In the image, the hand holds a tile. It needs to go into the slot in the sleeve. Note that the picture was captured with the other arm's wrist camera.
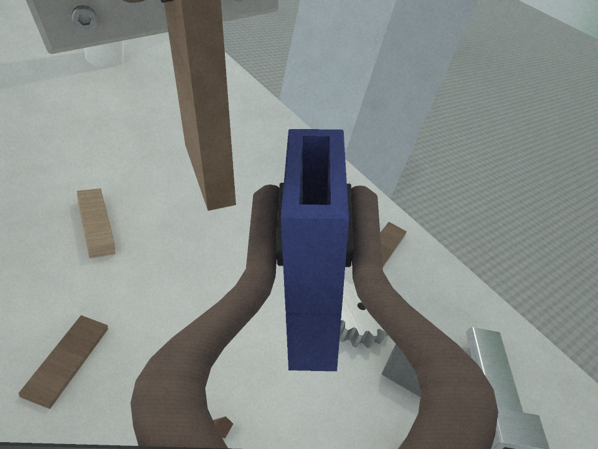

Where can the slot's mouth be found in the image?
(315, 167)
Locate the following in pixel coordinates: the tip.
(208, 173)
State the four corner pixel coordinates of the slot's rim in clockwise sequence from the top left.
(302, 136), (329, 136), (330, 204), (299, 204)
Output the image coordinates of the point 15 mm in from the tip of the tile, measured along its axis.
(199, 91)
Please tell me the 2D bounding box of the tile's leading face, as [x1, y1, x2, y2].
[185, 142, 236, 211]
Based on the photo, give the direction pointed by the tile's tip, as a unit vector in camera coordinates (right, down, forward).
[-0.03, 0.73, 0.68]
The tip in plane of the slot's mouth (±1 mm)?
Yes
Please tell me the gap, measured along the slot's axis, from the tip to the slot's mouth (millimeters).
0.3
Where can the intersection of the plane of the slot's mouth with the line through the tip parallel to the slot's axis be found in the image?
(209, 175)
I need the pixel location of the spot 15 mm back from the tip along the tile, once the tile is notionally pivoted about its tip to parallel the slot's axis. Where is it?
(194, 92)
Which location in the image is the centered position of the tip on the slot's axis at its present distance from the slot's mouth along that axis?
(315, 166)
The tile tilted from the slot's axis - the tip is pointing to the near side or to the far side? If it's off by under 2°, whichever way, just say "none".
none
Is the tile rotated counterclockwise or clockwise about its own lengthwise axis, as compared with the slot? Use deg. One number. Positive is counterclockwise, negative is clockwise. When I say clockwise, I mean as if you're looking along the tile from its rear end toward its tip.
22
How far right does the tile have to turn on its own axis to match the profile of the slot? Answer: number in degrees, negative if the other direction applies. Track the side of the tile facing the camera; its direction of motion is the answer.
-22
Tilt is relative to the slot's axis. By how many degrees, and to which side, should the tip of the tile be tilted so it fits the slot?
2° to the right
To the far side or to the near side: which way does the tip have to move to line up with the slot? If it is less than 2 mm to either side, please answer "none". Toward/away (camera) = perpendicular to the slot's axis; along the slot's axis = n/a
none
